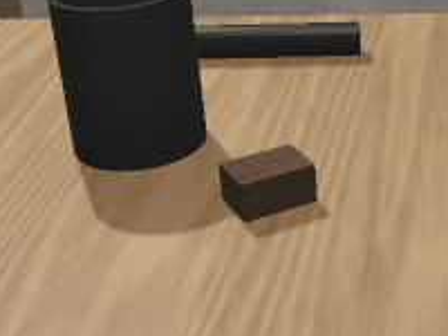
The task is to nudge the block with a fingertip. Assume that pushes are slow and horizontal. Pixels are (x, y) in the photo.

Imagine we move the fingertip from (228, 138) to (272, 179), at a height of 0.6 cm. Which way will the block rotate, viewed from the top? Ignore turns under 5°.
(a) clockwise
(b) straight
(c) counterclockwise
a
